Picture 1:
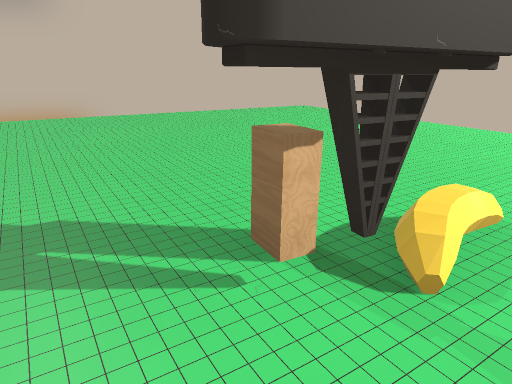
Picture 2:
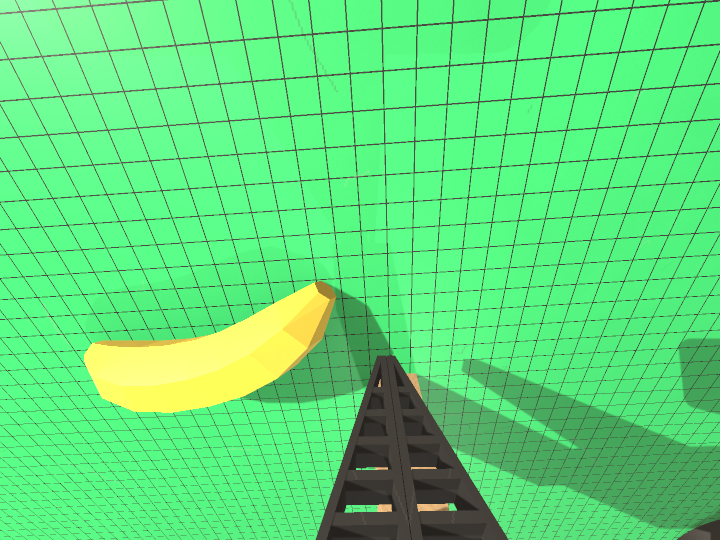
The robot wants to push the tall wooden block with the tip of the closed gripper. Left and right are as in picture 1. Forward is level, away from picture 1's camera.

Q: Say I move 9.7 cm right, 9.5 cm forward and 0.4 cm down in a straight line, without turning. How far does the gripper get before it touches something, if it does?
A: About 4.0 cm
